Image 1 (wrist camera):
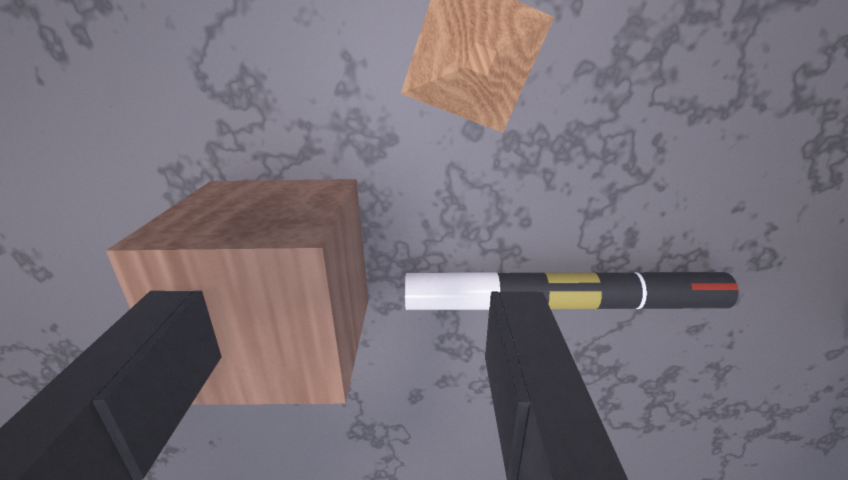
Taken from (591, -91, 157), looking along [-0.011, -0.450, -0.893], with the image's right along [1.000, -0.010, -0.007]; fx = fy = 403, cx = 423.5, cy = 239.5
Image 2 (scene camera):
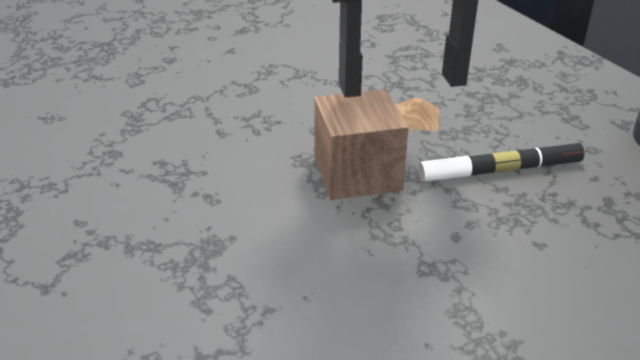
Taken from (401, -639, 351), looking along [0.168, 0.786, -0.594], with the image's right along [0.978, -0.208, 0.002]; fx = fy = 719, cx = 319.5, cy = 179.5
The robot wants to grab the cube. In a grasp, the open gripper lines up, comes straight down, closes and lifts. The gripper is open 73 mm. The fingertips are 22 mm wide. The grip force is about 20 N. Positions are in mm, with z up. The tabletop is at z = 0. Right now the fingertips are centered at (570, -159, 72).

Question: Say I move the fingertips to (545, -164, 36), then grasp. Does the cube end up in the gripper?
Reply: No.

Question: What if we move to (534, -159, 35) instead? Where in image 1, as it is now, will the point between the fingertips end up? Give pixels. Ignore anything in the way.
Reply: (263, 258)

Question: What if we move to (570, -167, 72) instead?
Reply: (351, 346)

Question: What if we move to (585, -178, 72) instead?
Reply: (407, 376)

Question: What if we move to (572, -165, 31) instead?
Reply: (375, 265)

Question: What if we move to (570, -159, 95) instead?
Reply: (332, 391)

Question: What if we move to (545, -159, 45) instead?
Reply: (287, 272)

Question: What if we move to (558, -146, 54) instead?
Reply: (315, 247)

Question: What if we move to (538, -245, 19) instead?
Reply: (319, 397)
